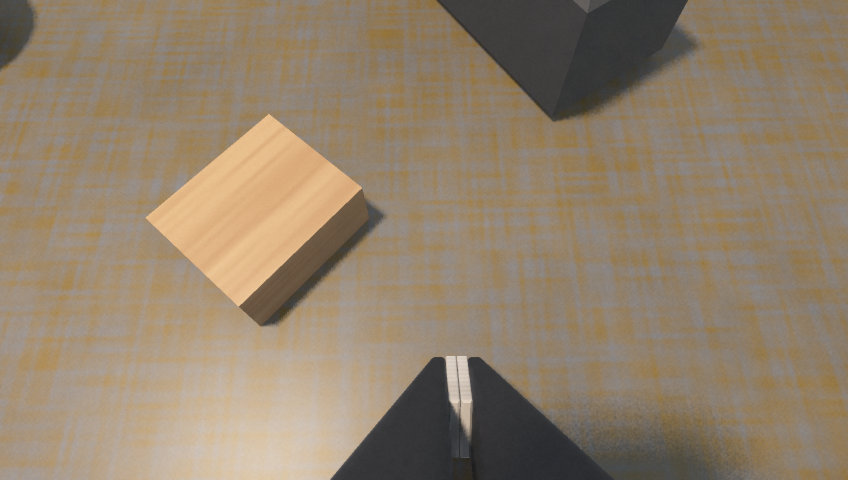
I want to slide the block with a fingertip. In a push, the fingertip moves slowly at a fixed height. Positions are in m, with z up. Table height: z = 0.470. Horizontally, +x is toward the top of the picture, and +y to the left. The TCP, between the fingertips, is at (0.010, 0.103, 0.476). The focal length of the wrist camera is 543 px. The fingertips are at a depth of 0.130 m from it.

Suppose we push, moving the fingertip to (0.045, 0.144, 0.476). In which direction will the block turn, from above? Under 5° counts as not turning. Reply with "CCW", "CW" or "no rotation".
no rotation
